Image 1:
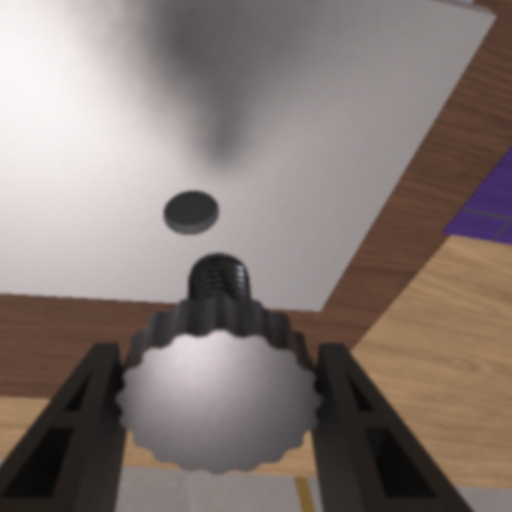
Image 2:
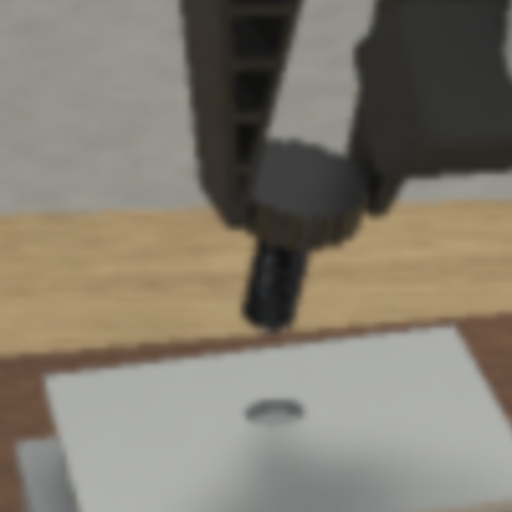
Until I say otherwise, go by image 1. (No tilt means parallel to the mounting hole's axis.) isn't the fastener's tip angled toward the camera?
no
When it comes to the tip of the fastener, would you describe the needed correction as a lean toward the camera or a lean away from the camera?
Toward
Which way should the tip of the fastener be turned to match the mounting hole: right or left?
Left
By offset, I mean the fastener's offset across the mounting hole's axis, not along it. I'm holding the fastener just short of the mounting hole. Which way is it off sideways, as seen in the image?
Right.
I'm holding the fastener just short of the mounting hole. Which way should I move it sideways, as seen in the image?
Left.
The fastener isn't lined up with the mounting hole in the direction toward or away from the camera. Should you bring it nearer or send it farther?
Farther
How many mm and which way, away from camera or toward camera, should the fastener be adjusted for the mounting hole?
4.7 mm away from the camera.
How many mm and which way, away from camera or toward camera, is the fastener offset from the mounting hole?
4.7 mm toward the camera.
